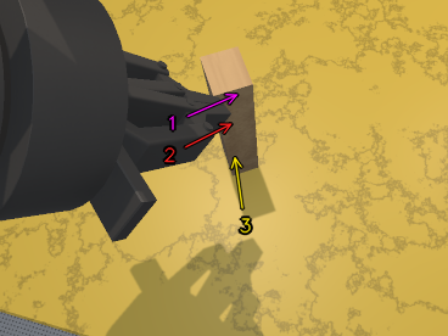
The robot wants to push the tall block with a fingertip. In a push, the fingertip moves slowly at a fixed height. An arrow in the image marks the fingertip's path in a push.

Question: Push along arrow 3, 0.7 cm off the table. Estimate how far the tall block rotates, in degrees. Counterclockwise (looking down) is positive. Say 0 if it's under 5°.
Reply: -42
